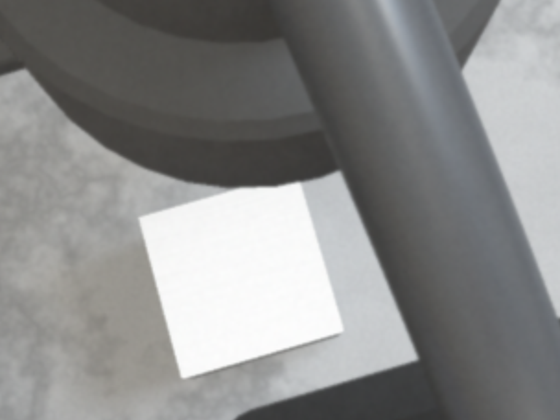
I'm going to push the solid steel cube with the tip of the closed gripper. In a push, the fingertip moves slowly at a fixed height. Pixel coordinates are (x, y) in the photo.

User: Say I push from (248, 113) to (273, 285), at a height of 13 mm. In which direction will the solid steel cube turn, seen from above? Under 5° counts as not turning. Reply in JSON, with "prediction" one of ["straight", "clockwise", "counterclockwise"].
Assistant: {"prediction": "clockwise"}
